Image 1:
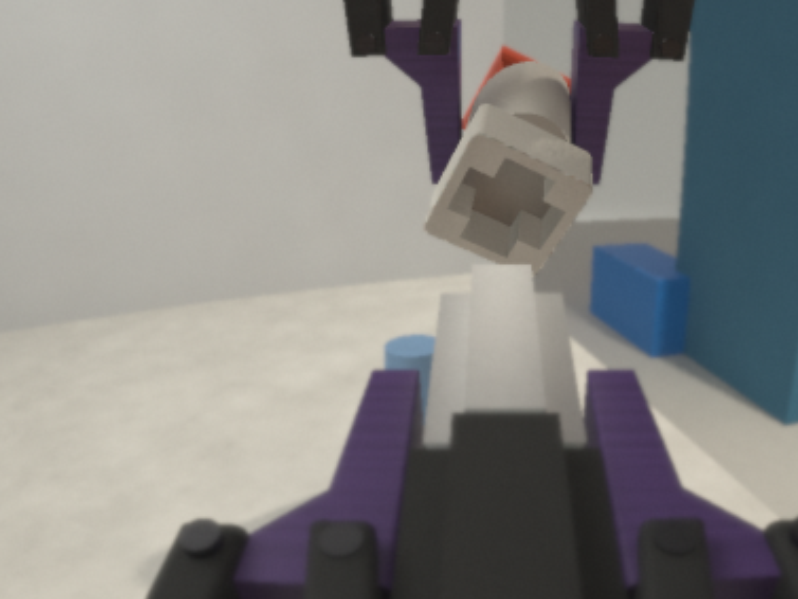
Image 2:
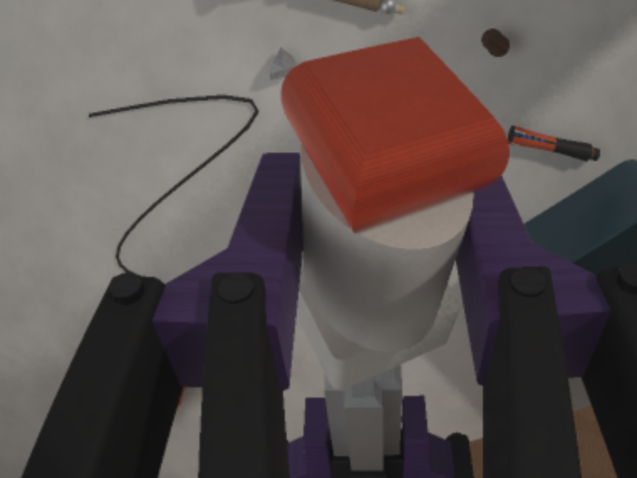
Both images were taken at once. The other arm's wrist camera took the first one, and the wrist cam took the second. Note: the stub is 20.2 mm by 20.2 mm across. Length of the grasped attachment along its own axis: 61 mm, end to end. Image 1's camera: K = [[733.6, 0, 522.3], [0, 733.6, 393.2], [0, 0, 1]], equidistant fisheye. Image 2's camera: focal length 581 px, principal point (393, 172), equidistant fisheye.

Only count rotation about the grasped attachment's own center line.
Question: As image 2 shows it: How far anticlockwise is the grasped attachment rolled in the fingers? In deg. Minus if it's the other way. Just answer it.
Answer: 26

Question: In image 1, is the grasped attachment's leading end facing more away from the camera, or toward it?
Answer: toward

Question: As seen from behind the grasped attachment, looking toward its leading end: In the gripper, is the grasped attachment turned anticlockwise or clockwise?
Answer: anticlockwise

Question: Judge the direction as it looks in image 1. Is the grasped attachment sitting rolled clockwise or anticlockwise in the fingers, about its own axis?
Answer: clockwise

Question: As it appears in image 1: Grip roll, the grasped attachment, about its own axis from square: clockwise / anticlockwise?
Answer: clockwise
